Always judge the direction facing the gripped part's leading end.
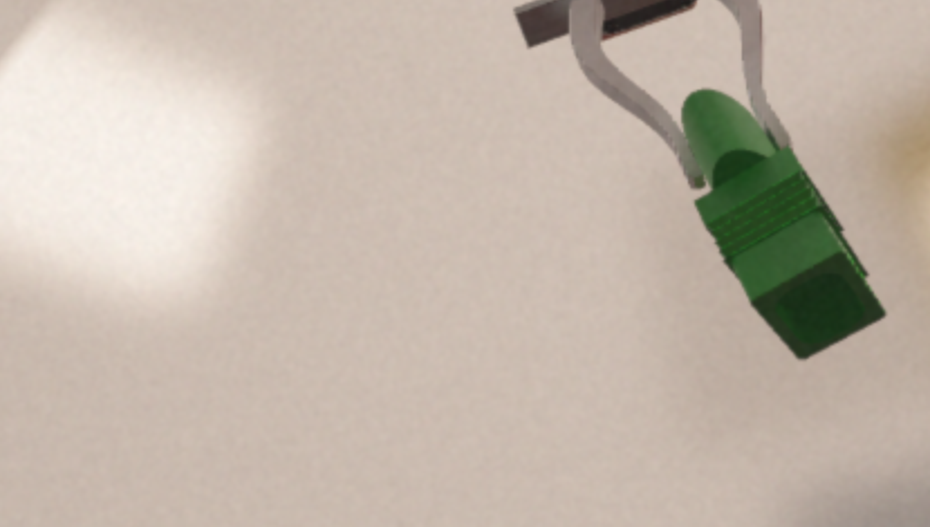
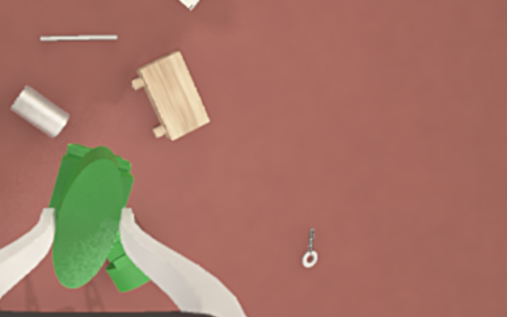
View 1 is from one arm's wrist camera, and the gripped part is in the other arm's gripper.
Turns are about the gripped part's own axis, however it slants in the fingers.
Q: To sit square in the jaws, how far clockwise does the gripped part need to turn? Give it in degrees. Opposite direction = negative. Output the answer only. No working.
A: 16
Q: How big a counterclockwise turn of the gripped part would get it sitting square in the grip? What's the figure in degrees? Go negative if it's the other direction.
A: -16
